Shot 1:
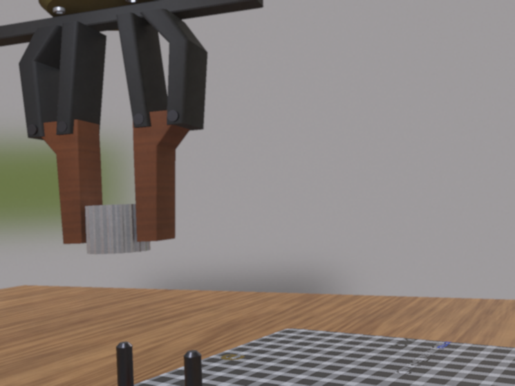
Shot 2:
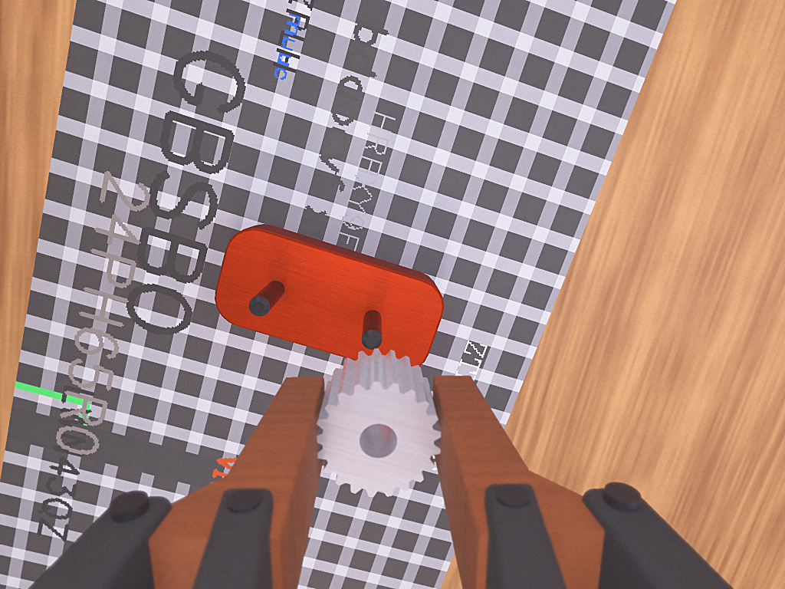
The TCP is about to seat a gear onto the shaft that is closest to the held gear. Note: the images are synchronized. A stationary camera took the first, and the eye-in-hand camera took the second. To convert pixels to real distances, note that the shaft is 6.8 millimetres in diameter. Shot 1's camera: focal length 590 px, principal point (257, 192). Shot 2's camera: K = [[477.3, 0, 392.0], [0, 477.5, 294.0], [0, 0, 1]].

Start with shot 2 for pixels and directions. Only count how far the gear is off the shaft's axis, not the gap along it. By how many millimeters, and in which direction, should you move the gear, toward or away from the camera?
2.4 mm toward the camera
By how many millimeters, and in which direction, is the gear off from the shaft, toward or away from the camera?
2.4 mm away from the camera
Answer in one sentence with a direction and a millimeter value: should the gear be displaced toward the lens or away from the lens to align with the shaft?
It should be displaced 2.4 mm toward the lens.
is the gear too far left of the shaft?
no
